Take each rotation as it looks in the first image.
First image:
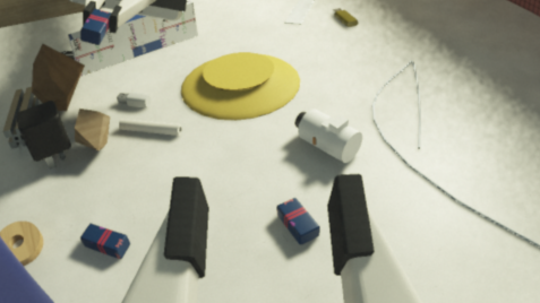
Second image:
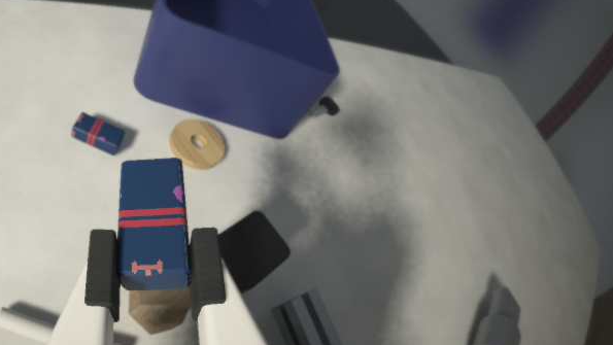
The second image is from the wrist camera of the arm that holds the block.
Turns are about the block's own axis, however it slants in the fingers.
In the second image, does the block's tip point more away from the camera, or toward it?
away

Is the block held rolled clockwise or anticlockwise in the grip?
clockwise
